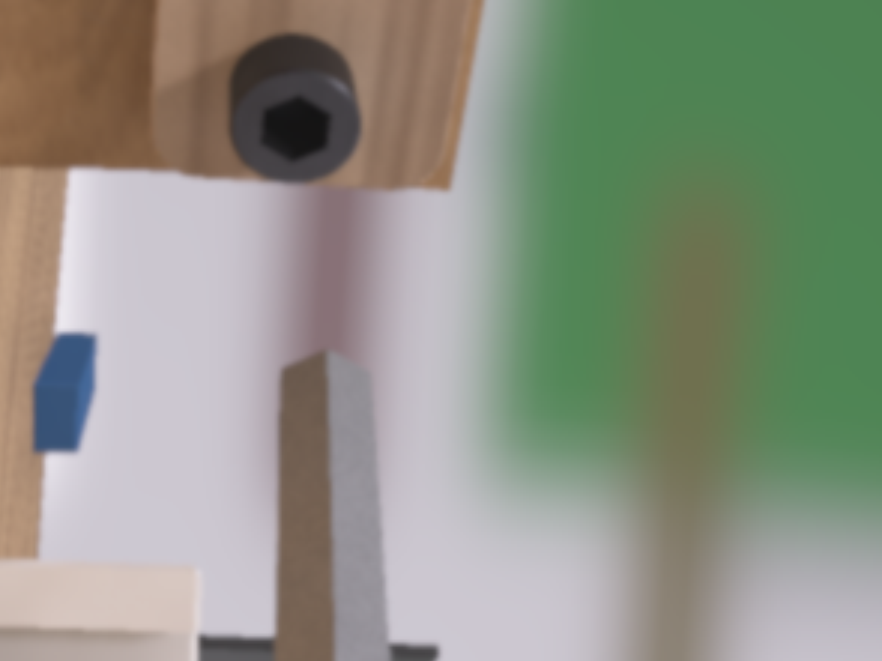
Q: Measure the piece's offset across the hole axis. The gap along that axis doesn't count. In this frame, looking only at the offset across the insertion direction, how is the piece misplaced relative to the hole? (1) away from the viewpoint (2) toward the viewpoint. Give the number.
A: 2

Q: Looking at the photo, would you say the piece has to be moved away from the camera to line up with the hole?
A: Yes

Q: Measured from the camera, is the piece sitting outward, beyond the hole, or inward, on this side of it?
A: Inward

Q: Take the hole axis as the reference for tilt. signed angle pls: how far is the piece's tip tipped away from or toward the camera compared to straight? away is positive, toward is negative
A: +3°

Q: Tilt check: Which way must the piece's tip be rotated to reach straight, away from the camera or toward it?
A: The tip must be rotated 3° toward the camera.

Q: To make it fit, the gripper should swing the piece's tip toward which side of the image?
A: Left

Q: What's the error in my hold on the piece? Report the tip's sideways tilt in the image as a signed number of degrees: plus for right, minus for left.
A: 2°
